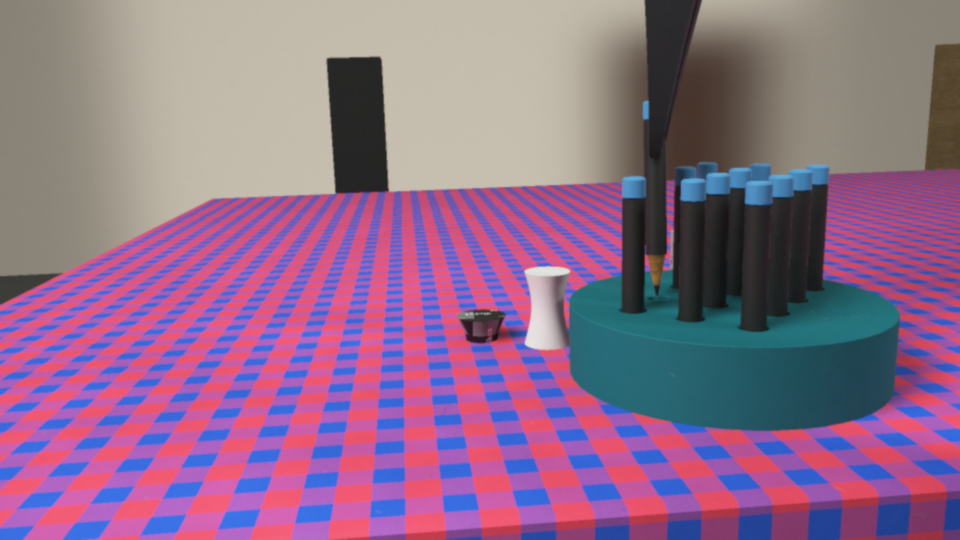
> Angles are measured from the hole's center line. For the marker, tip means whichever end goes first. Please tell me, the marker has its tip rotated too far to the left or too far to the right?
Too far to the right.
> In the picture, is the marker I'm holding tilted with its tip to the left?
No
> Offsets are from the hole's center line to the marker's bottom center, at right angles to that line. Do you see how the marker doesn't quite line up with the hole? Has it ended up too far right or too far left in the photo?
It's ended up too far left.
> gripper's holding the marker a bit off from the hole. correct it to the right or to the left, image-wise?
to the right
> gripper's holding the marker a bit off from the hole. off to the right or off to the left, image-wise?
to the left
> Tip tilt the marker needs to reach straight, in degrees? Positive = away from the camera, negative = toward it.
+5°
